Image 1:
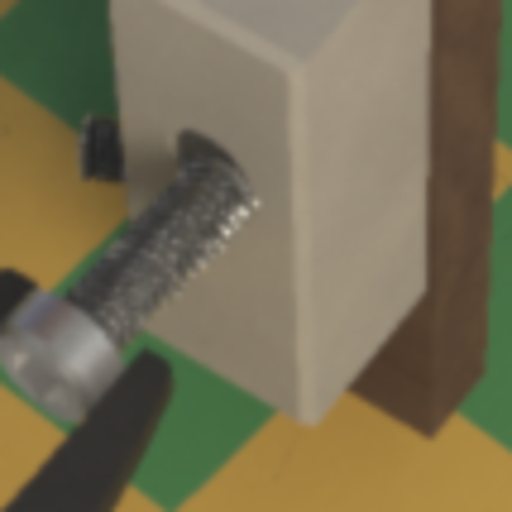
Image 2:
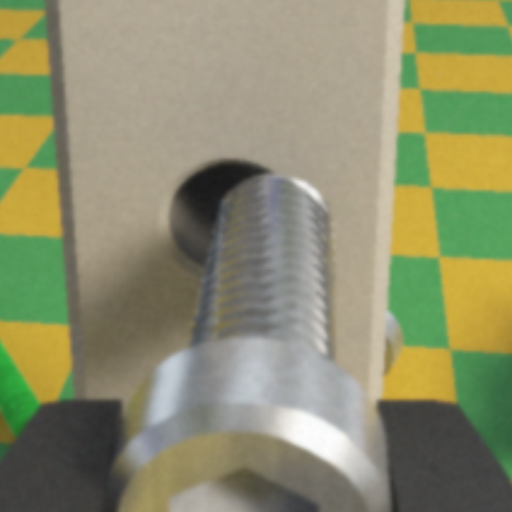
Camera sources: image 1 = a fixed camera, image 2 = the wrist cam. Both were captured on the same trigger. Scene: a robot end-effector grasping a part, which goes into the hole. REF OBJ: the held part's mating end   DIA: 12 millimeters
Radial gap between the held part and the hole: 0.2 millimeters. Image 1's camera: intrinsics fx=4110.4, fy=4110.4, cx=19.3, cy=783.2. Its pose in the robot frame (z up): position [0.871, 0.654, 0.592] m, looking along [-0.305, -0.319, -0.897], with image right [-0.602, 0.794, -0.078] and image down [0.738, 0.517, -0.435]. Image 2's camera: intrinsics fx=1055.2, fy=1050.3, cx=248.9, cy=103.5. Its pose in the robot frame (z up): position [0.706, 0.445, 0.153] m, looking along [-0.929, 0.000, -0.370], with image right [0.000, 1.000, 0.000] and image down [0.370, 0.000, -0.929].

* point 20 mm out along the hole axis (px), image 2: (225,337)
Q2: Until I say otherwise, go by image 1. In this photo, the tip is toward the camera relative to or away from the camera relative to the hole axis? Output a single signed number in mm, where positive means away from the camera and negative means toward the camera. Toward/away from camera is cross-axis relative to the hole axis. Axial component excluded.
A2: -2
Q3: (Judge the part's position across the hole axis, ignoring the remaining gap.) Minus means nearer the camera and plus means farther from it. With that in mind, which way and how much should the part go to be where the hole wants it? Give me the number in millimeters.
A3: +2 mm
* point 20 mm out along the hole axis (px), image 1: (124,263)
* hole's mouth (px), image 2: (229,223)
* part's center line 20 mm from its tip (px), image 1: (136,279)
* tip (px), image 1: (227,184)
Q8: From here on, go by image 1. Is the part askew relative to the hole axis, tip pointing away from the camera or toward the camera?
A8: toward
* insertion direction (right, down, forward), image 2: [0.00, -0.37, 0.93]
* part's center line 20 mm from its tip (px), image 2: (262,342)
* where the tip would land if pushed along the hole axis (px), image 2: (273,218)
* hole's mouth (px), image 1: (208,165)
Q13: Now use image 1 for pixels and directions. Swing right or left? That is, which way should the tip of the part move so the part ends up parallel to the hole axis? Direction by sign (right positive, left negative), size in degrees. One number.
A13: -3
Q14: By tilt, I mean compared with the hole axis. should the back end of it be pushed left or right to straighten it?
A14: right
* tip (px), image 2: (274,225)
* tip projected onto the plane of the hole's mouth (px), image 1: (233,177)
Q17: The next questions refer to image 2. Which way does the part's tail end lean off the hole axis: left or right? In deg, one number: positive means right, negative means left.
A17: -4
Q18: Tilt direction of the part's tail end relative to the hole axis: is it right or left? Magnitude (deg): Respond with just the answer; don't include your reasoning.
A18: left, 4 deg
